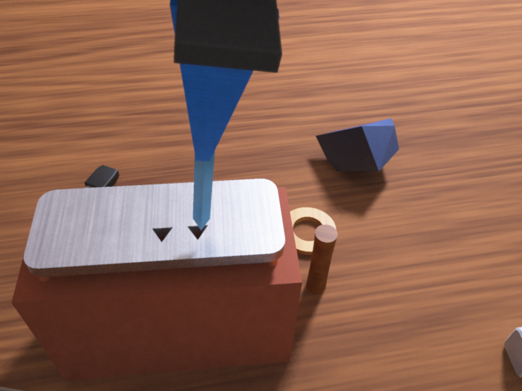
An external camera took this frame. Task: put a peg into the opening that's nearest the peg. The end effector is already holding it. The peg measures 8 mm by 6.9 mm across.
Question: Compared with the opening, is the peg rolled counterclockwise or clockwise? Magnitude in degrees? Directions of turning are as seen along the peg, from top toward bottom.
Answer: Clockwise, 2°
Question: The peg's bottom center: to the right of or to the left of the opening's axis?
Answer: Right
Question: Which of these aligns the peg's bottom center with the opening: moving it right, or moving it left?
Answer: Left
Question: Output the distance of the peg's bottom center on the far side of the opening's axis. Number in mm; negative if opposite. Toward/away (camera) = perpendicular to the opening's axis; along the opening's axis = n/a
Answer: -3.3
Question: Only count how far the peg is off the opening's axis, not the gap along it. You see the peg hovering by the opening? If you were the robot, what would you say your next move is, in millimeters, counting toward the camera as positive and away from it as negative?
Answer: -3.3 mm
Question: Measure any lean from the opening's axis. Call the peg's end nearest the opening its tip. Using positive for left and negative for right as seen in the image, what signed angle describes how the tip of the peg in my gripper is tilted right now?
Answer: 6°
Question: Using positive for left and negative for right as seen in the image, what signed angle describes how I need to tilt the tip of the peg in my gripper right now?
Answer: -6°
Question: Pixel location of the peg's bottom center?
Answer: [201, 222]
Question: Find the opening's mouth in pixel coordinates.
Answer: [197, 230]
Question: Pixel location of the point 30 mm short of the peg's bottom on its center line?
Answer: [203, 177]
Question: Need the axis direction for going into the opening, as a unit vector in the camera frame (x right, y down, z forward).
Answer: [-0.02, 0.66, 0.75]
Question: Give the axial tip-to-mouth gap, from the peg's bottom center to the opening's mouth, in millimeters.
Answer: 9.8 mm
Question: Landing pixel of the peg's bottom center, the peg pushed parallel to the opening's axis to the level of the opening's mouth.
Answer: [202, 235]
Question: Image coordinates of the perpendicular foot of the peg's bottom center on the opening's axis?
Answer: [196, 217]
